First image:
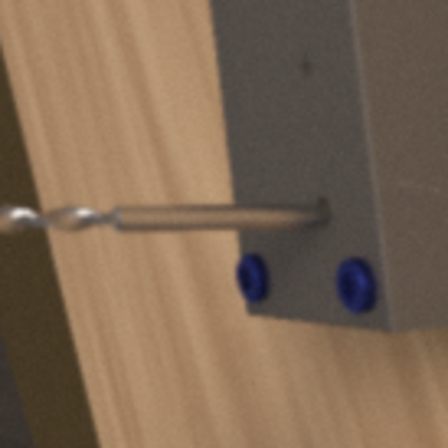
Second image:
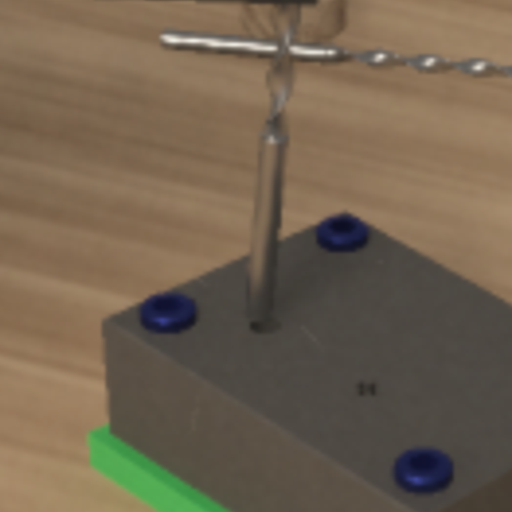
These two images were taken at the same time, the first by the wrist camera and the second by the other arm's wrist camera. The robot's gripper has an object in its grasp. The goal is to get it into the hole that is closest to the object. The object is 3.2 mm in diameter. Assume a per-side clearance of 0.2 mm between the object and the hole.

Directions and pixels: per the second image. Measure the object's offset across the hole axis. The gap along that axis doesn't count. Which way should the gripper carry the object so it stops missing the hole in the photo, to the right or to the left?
It should carry it to the right.

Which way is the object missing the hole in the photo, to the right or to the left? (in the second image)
It's missing it to the left.

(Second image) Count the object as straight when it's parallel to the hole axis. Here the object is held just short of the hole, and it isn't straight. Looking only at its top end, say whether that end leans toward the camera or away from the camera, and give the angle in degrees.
Toward the camera, 3°

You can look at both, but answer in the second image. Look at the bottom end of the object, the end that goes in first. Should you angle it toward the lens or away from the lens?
toward

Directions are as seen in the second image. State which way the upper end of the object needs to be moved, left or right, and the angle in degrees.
Left, 5 degrees

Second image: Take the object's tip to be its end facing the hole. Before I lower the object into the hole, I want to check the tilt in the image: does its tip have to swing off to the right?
Yes
